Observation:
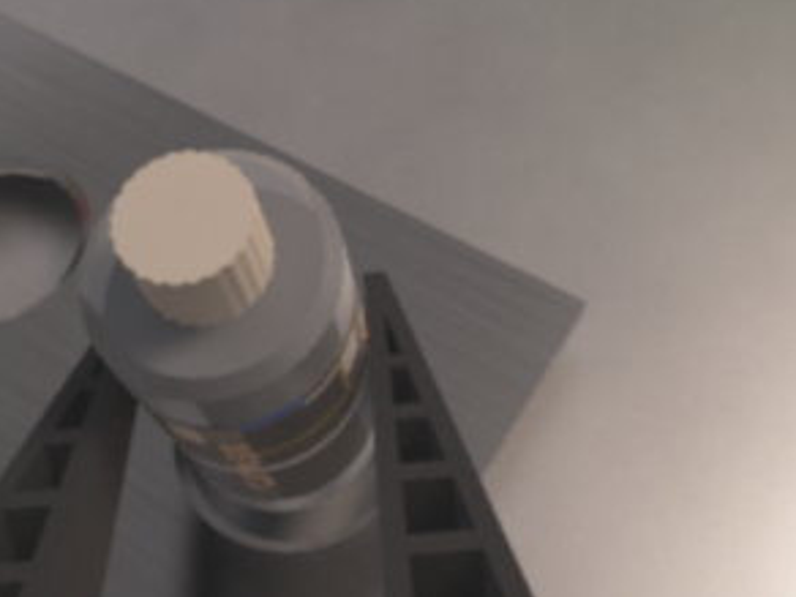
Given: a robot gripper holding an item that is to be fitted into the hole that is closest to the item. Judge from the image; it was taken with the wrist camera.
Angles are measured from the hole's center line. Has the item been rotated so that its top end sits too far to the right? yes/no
no
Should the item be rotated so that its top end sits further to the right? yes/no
yes
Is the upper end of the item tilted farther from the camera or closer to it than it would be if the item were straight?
closer
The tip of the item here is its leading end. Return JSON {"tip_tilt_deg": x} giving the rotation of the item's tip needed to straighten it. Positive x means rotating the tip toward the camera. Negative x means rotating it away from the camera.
{"tip_tilt_deg": 9}
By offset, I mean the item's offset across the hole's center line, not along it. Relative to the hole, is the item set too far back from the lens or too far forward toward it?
Too far back from the lens, 1.0 mm.
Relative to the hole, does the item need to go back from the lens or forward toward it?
Forward toward the lens, 1.0 mm.
